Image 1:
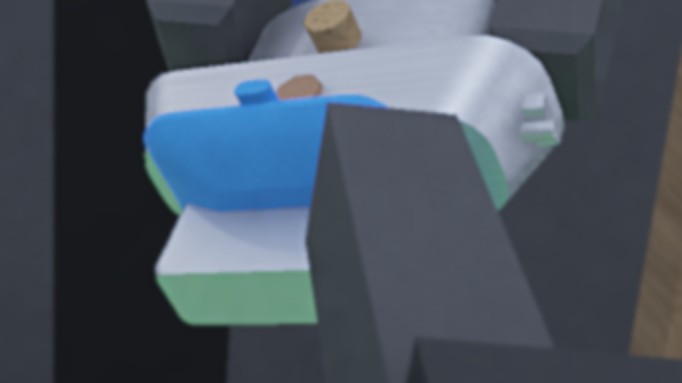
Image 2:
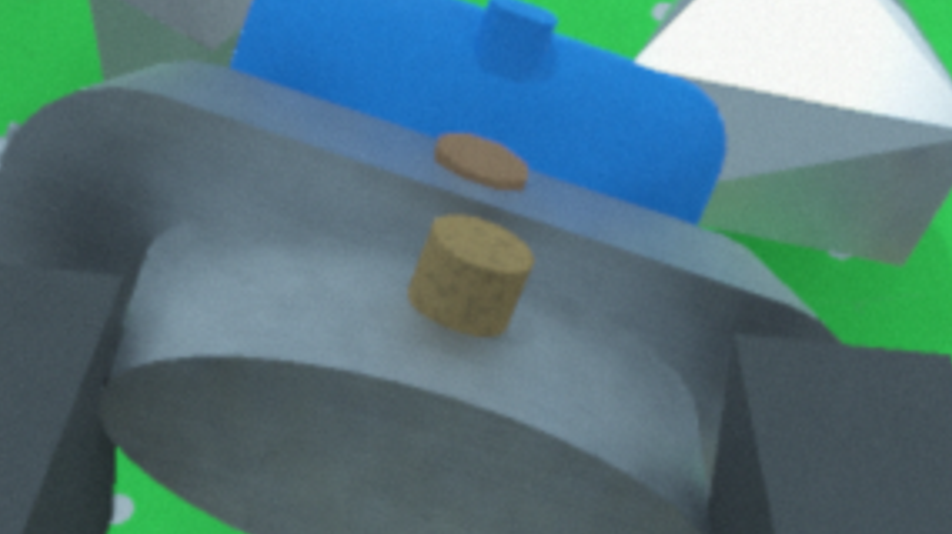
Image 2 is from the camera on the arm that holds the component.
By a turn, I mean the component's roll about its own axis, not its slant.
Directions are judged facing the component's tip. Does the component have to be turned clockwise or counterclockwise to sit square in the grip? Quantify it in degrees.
Clockwise, 14.2°
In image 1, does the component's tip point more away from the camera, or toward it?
Toward
